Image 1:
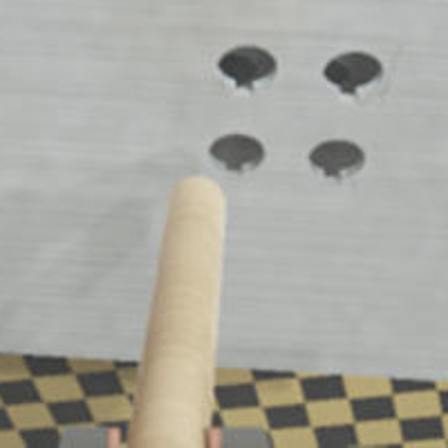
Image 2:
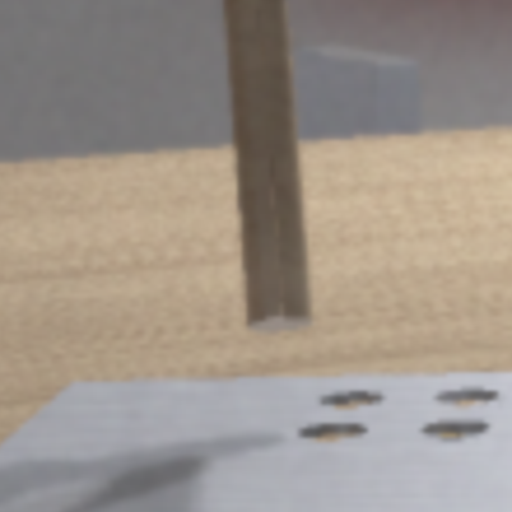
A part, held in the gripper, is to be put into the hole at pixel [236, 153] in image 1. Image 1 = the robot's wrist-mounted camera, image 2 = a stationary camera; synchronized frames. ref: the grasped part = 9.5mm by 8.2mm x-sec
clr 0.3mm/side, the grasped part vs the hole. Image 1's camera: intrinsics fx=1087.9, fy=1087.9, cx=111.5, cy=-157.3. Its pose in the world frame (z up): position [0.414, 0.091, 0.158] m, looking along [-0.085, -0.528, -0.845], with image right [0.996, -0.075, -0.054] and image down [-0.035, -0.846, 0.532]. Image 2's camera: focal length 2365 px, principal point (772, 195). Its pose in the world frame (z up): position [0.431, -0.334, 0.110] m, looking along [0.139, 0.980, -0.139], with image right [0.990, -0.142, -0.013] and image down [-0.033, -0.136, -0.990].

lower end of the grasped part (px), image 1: (196, 203)
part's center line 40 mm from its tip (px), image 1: (173, 393)
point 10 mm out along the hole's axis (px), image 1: (239, 206)
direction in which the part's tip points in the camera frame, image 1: [0.14, -0.18, 0.97]
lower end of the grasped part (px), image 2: (280, 325)
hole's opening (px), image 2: (332, 431)
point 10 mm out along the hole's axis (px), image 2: (329, 352)
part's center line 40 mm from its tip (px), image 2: (256, 23)
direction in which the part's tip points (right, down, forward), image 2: [0.12, 0.97, -0.22]
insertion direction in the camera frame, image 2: [0.01, 0.99, 0.14]
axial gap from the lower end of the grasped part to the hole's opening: 12.9 mm
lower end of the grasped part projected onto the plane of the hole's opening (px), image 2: (284, 425)
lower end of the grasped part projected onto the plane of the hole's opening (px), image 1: (195, 134)
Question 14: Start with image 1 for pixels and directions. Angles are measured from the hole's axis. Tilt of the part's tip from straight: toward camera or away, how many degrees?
Away, 22°
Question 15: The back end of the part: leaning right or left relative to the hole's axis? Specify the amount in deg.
left, 3 degrees
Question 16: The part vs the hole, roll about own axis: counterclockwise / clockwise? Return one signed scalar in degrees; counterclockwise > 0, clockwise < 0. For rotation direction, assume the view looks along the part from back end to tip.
+1
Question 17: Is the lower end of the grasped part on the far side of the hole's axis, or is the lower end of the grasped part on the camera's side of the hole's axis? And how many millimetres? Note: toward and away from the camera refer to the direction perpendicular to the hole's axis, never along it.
camera's side, 4.3 mm
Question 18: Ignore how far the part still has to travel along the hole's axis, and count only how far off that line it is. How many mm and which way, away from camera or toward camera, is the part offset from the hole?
4.3 mm toward the camera.
